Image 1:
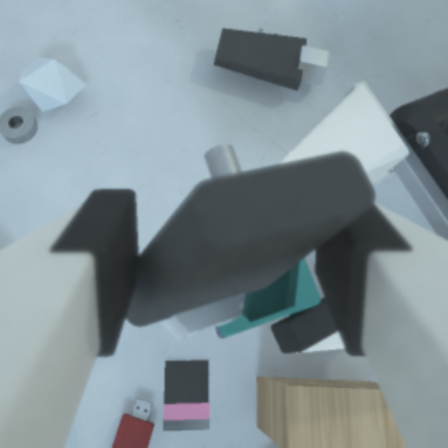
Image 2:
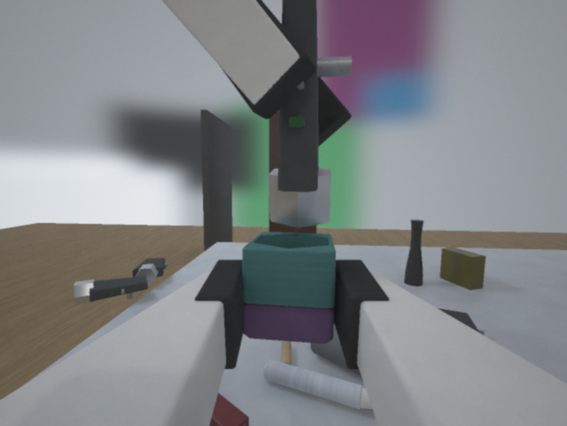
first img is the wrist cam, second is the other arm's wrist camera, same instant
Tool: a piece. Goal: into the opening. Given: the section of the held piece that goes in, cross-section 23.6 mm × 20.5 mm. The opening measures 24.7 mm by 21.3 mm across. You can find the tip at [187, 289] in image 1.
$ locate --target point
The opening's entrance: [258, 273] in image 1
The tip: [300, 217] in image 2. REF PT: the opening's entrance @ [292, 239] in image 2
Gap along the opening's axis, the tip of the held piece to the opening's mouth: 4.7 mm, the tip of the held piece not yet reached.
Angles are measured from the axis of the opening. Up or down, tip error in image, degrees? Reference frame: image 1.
Down 3.6°

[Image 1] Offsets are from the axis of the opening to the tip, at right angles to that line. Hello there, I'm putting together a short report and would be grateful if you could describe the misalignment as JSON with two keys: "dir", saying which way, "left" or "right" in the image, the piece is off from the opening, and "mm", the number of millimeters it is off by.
{"dir": "left", "mm": 19}

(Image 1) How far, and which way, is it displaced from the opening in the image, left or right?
19 mm left

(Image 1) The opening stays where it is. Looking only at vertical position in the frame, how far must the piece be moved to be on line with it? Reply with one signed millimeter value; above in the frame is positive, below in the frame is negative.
+5 mm

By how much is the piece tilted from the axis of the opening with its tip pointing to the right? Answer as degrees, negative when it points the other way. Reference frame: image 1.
-11.2

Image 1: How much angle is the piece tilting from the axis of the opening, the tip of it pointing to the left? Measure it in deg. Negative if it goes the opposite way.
11.2

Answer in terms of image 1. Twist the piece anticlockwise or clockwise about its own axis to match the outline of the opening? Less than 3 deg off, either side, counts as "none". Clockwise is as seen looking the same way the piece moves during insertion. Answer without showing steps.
none
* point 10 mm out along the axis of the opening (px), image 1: [263, 266]
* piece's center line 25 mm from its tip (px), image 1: [211, 267]
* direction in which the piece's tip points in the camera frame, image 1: [-0.24, 0.50, 0.83]
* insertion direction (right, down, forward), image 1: [-0.05, 0.46, 0.89]
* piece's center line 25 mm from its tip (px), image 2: [300, 146]
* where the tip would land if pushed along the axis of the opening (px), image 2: [300, 230]
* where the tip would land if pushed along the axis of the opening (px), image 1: [187, 292]

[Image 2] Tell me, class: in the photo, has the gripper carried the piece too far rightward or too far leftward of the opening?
It has carried it too far rightward.

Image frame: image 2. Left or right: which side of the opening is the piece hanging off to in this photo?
right
